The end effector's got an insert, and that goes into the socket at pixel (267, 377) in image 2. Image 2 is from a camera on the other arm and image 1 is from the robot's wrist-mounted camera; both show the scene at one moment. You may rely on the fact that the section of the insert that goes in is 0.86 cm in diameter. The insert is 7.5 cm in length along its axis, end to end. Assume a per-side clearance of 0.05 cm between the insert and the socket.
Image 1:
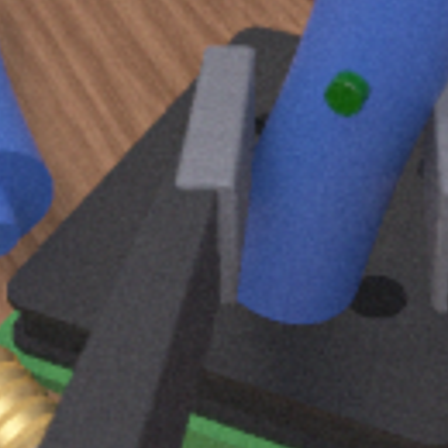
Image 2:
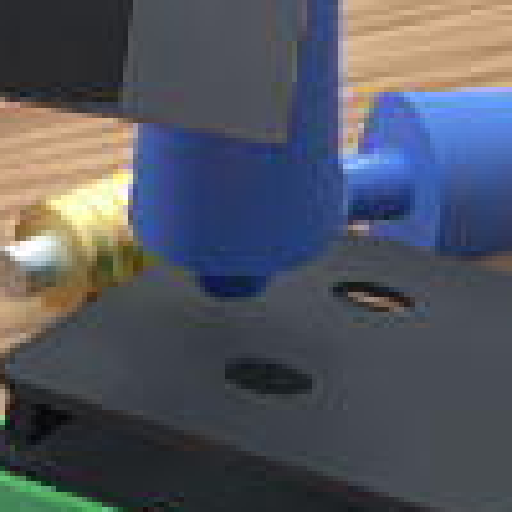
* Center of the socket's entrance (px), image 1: [376, 296]
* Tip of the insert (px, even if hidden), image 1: [268, 294]
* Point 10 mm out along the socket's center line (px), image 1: [379, 247]
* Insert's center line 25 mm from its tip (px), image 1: [319, 181]
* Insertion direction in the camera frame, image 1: [-0.02, 0.89, 0.45]
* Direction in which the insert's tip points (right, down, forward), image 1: [-0.31, 0.79, 0.53]
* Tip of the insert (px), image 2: [232, 277]
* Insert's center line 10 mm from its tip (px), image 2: [235, 202]
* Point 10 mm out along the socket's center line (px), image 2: [282, 288]
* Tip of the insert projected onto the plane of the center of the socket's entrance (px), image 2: [225, 315]
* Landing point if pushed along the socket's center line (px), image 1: [268, 316]

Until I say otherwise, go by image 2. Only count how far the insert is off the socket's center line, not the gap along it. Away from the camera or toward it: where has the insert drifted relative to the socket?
Away from it

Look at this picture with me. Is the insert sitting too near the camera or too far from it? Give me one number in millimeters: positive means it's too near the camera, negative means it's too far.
-16.5 mm

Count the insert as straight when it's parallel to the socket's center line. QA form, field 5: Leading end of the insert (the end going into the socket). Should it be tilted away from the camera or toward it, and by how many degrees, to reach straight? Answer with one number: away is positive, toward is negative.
-17°

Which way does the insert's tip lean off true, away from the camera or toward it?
Away

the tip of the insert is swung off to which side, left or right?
right

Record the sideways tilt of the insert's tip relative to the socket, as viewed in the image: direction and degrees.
Right, 6°

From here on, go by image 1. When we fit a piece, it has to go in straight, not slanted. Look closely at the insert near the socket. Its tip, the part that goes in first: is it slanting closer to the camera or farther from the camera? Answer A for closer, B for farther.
B
